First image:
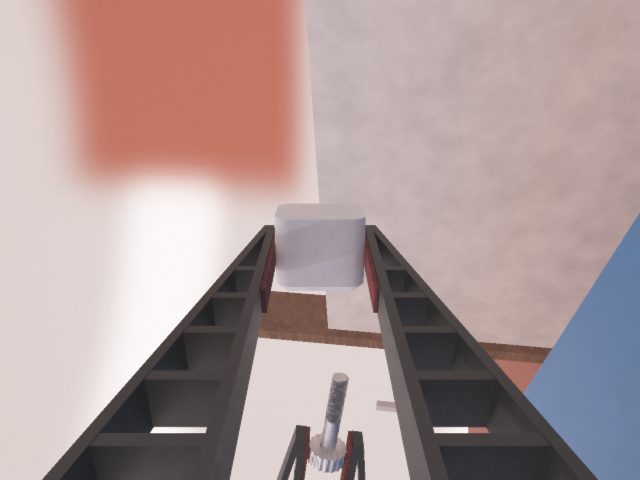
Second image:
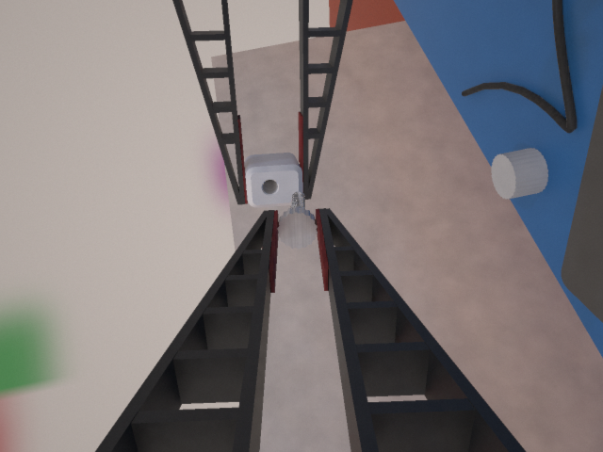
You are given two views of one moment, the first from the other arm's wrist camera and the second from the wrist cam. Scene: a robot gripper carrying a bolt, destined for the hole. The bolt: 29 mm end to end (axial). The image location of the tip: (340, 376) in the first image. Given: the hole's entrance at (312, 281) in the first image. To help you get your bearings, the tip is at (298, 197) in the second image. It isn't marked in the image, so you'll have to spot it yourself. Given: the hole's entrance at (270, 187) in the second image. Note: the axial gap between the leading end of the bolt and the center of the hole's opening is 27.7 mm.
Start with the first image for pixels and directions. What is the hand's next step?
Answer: Tilt the bolt's back end 9° to the right, pivoting on its tip. Move the bolt 8.2 mm to the left and 5.1 mm further from the camera. Then push it straight in.
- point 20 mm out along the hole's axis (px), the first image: (313, 343)
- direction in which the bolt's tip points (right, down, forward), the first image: [0.15, -0.95, -0.27]
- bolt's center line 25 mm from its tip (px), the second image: (297, 225)
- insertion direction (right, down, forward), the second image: [-0.15, -0.42, 0.90]
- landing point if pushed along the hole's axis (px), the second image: (289, 173)
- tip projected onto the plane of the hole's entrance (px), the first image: (342, 288)
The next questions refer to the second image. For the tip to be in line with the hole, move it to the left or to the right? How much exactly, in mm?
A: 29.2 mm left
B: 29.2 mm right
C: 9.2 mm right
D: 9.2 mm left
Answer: D
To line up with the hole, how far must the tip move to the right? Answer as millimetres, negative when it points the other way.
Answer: -9.2
